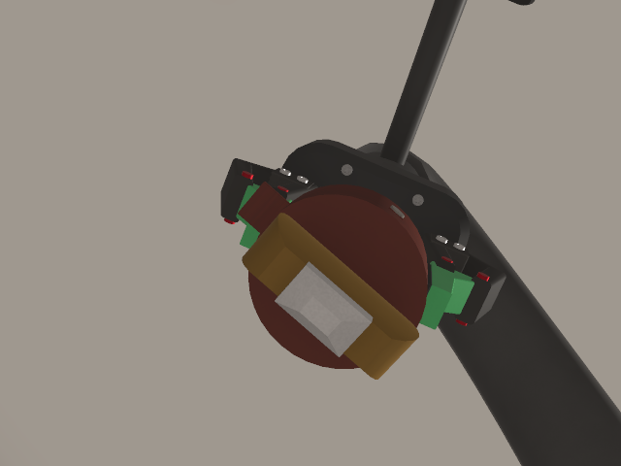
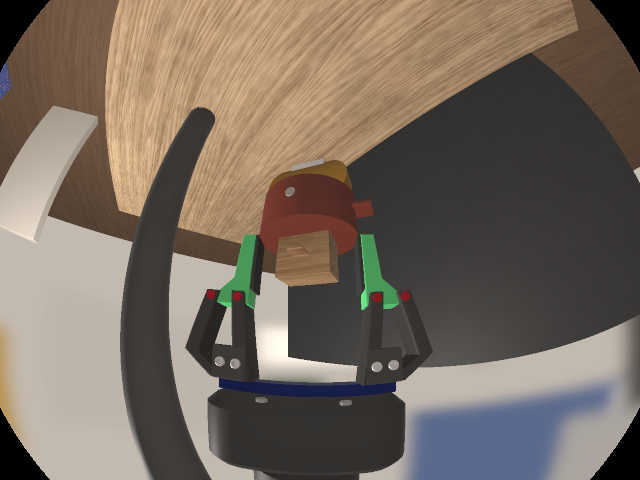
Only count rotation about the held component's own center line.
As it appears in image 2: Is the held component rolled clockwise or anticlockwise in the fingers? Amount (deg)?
18° anticlockwise

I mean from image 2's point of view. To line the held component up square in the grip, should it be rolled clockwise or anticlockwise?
clockwise

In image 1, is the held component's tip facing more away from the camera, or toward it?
toward

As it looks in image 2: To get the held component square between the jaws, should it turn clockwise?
yes
